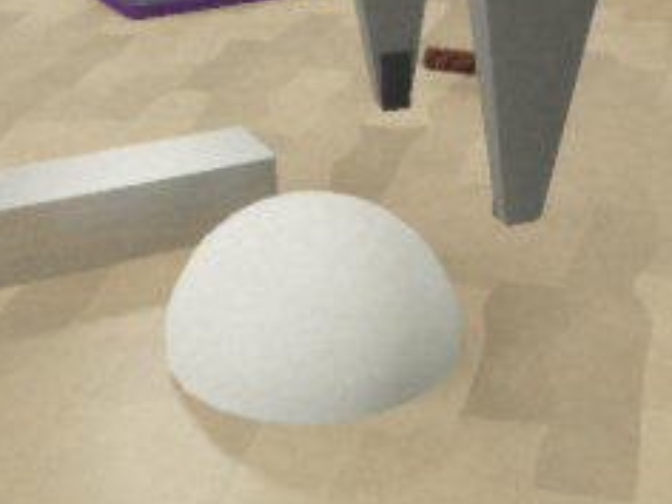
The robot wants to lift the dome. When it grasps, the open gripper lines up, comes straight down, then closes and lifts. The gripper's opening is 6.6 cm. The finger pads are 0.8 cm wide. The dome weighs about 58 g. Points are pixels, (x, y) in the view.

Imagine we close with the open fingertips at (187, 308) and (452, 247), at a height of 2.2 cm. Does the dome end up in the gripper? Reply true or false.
false
